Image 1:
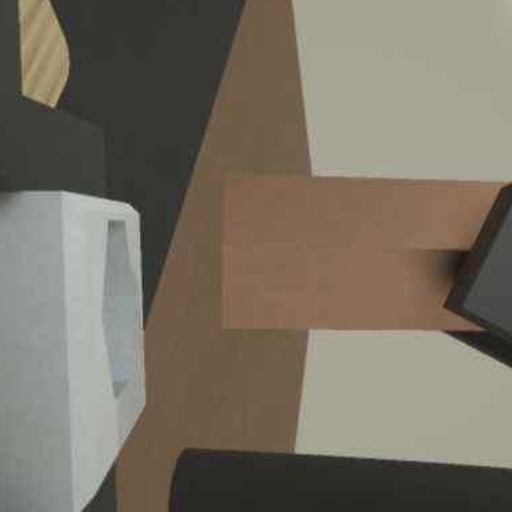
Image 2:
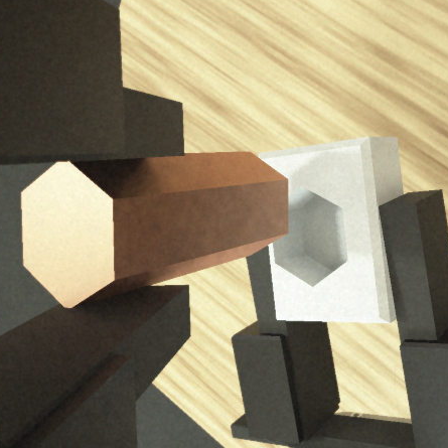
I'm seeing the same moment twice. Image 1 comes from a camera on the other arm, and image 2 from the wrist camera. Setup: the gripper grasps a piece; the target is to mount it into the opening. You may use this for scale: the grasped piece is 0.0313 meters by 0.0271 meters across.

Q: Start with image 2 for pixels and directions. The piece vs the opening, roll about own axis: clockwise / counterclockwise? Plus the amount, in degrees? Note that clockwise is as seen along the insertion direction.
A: Clockwise, 8 degrees
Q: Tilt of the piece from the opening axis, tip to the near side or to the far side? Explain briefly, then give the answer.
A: If it were straight, the piece would be seen about 40° from end-on
It's seen about 37° from end-on
Its back end leans 40 - 37 = 3° to the near side, so its tip points to the far side
So: Far side
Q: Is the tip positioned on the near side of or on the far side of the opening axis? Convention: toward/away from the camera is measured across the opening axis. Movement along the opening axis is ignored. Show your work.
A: Image 2: tip at (250, 203), opening at (307, 236)
Image 1: tip at (225, 254), opening at (120, 305)
Let g be the gap along the axis, d the offset away from image 2's camera, and s the offset downward in image 2
s ≈ -13.4 mm
In image 2 it looks 14.1 mm out along the axis: 0.57 g + 0.82 d + 0.05 s = 14.1
In image 1 it looks 18.8 mm out along the axis: 0.99 g - 0.03 d - 0.16 s = 18.8
Solving: g = 17.0 mm, d = 6.2 mm
So: Far side
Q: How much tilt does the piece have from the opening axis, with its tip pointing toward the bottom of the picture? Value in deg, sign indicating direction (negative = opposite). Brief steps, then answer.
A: Tip at (250, 203)
50 mm back along its center line: (112, 226)
If it were straight, that would be at (105, 224)
The difference has a component of 3.8 px toward the bottom of the picture
At about 4.51 px/mm, that's 3.8 / 4.51 = 0.8 mm
Its back end leans asin(0.8 / 50) = 1° that way, so its tip points toward the top of the picture
So: -1
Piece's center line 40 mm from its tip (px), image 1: (438, 258)
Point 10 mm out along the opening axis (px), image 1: (181, 303)
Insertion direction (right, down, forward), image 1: [-0.99, 0.03, -0.12]
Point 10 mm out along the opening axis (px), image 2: (288, 241)
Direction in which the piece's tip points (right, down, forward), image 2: [0.44, -0.05, 0.90]
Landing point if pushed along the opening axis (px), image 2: (284, 198)
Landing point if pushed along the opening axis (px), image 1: (130, 257)
